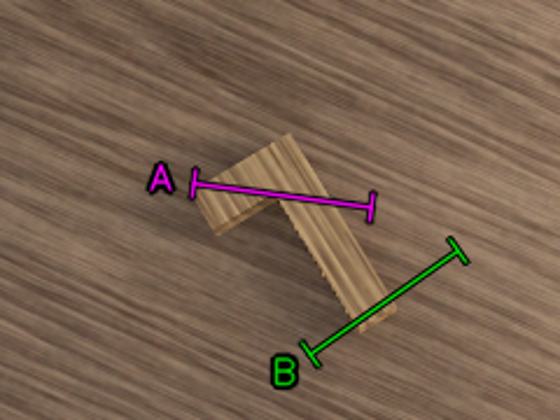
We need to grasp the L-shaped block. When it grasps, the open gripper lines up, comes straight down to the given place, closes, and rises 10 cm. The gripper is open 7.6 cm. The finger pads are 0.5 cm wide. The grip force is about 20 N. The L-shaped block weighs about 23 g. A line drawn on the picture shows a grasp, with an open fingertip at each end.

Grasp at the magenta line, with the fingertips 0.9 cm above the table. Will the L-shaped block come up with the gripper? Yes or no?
No
